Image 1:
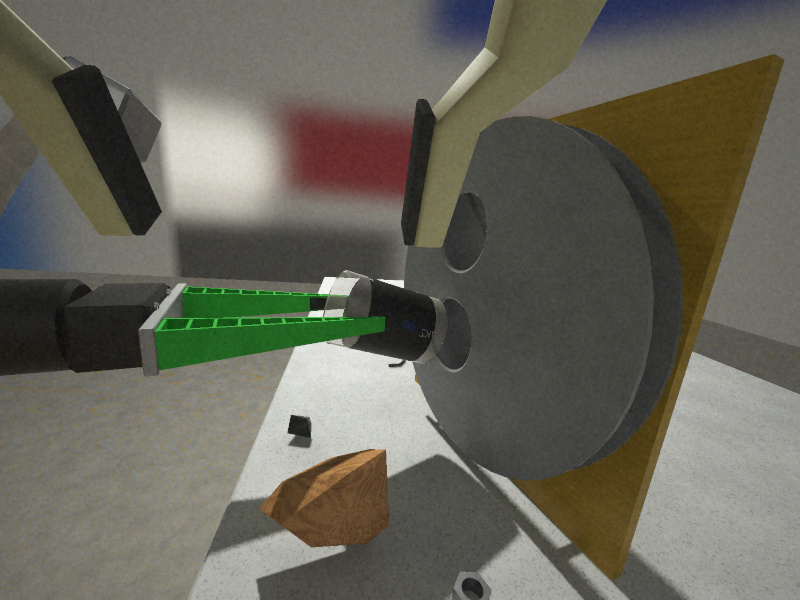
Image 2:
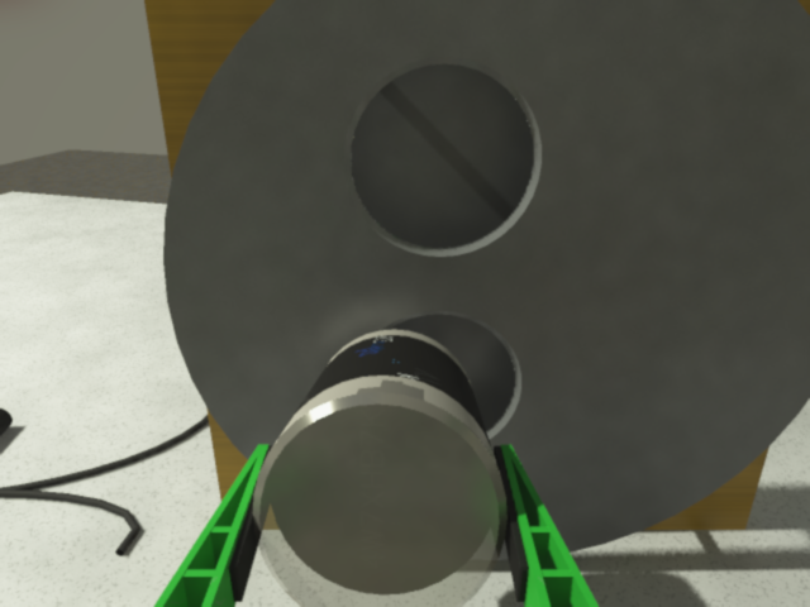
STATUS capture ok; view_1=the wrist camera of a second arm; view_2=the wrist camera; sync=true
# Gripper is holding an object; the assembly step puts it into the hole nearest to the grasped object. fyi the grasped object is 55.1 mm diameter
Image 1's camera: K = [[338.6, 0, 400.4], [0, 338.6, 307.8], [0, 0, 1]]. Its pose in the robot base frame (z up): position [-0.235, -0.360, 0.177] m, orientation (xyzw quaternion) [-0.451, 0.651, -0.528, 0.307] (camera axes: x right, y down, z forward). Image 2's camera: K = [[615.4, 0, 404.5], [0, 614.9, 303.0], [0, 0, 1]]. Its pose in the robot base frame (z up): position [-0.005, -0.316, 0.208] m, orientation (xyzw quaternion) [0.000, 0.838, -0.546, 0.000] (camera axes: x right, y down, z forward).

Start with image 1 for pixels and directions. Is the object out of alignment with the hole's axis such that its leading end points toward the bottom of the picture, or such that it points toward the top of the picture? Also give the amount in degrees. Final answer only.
Down, 16.0 degrees

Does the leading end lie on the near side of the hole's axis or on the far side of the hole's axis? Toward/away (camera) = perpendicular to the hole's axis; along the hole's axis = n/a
Far side

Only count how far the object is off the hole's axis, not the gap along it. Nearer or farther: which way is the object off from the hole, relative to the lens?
Farther

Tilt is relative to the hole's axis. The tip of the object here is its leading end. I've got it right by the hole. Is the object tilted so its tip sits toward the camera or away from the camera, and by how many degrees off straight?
Tip away from the camera, 4.9°

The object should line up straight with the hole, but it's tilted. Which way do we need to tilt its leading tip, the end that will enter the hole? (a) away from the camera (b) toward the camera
b

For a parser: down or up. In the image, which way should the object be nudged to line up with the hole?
down

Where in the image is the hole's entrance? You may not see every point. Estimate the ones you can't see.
(448, 334)

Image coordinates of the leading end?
(428, 330)

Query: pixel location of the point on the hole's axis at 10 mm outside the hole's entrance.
(437, 335)

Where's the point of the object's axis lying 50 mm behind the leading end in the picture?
(375, 316)

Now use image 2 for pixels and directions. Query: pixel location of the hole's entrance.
(437, 387)

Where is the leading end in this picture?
(394, 406)

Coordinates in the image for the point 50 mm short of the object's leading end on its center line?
(387, 461)

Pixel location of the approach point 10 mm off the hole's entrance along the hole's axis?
(438, 402)

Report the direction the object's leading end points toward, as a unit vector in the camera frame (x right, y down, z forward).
[0.02, -0.12, 0.99]

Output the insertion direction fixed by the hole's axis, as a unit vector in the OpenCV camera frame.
[0.00, -0.40, 0.92]

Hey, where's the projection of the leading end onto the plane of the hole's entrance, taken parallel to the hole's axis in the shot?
(395, 391)

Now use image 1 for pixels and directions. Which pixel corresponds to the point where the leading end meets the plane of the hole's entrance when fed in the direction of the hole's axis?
(438, 330)

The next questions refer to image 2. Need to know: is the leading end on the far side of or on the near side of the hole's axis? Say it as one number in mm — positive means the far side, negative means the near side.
1.2

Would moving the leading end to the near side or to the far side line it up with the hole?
Near side
